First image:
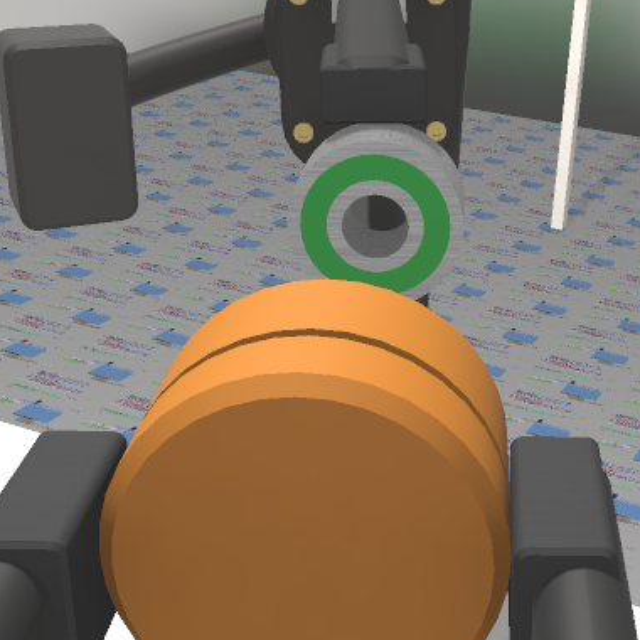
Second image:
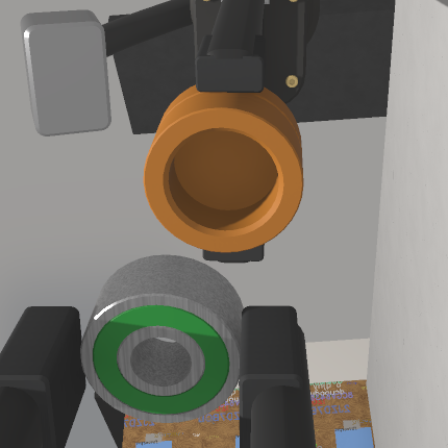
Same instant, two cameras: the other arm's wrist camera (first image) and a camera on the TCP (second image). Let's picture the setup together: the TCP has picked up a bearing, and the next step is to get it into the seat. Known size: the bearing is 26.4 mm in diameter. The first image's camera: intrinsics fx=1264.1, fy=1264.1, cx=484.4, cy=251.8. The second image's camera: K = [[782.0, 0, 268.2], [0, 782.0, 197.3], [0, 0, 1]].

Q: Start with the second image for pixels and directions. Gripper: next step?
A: Shift the bearing 5.3 mm right and 1.3 mm to the near side. Then slide it straight in.

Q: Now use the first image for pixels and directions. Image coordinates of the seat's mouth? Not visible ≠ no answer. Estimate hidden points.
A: (333, 439)

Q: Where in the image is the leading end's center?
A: (375, 226)

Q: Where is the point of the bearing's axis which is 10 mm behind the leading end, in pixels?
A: (380, 205)

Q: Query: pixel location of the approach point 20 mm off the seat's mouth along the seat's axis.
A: (351, 361)

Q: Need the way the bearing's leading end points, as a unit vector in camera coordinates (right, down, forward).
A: [0.00, 0.35, -0.94]

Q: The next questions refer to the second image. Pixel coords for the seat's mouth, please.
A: (223, 184)

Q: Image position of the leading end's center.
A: (170, 319)

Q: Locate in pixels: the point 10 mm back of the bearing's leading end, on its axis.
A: (162, 354)

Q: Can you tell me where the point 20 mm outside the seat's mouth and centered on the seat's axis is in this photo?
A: (216, 224)

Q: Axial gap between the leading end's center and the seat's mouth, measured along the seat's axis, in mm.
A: 54.8 mm

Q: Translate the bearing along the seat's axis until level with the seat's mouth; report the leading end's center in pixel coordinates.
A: (200, 184)

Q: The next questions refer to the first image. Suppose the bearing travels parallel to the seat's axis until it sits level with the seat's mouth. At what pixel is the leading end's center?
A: (333, 395)
